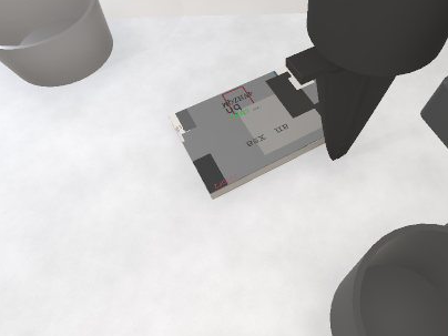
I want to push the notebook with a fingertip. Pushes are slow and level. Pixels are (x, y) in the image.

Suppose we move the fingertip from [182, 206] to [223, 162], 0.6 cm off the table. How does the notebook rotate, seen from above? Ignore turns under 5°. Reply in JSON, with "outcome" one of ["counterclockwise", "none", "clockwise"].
{"outcome": "none"}
